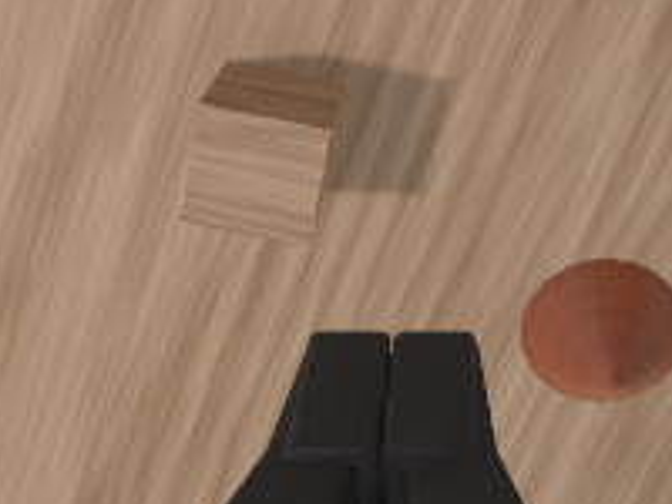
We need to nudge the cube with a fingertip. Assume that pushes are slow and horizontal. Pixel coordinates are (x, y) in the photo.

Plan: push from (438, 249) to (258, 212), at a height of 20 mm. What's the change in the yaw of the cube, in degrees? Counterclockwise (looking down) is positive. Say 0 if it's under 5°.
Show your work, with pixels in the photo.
In the photo, it goes mostly left.
The center of mass is at (266, 150). Projected to the push's height, it's at (263, 158).
The push's line passes below the center of mass.
Pushing left, below the center of mass, turns it clockwise.
Answer: -52
